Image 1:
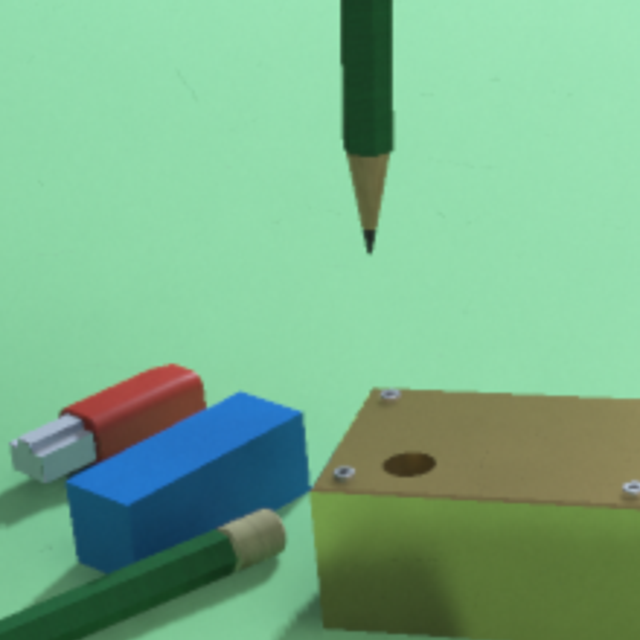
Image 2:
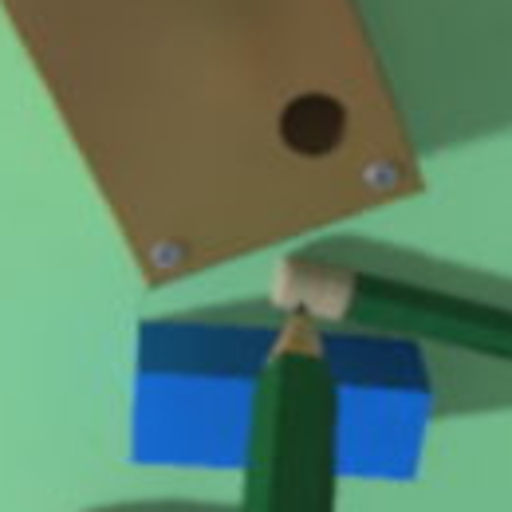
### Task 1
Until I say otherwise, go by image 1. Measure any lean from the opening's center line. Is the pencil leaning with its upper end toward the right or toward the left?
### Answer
Its upper end is leaning toward the right.
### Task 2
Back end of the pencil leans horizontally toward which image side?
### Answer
Right
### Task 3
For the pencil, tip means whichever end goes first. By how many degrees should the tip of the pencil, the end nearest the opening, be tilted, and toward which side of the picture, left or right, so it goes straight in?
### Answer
4° to the right
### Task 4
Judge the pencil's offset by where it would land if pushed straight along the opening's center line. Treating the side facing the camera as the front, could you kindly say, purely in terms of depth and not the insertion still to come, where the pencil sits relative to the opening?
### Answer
Behind it
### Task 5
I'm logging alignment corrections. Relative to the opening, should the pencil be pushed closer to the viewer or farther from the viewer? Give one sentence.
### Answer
It should be pushed closer to the viewer.
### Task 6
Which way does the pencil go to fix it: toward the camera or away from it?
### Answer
Toward the camera, 9.2 mm.
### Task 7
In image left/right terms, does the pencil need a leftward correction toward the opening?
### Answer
No
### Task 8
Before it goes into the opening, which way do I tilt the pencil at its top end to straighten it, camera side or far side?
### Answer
Camera side
